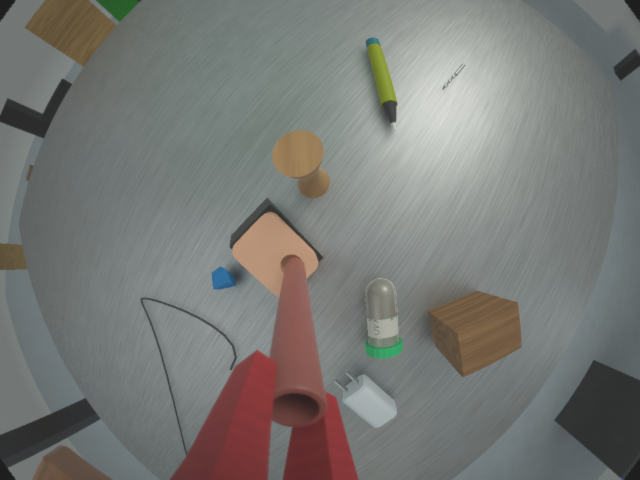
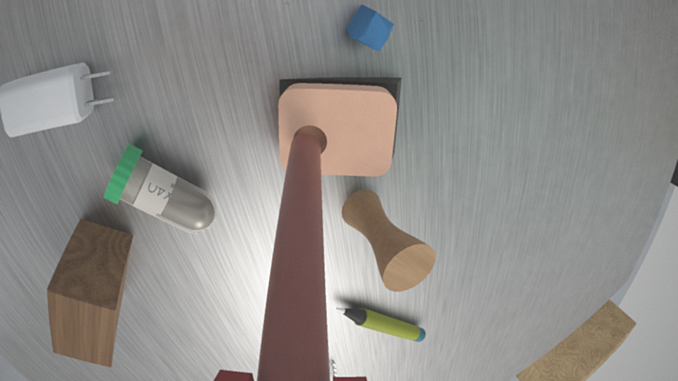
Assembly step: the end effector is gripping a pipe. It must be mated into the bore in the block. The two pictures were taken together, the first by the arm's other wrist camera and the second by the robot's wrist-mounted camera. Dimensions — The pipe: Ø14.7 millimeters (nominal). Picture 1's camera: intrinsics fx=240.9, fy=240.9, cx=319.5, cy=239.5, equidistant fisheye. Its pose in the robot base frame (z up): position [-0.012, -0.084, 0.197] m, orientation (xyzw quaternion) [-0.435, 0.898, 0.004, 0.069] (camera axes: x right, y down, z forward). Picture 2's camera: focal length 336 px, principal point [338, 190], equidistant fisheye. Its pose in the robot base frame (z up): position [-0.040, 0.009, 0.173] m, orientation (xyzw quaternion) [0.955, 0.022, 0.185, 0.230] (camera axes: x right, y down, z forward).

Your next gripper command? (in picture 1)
Tilt the pipe's tail end 3.9° away from the camera, pivoting on its tip. Move the pipe 0.2 cm left. Then push it straight in.
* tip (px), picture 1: [295, 267]
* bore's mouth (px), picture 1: [291, 265]
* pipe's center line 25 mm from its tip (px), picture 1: [294, 276]
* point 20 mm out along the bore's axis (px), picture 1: [291, 274]
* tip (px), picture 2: [305, 147]
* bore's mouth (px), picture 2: [309, 141]
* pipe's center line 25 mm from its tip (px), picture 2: [303, 170]
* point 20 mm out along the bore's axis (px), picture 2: [306, 156]
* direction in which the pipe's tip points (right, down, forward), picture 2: [-0.06, -0.49, 0.87]
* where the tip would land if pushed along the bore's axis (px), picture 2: [306, 144]
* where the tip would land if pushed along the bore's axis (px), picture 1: [294, 265]
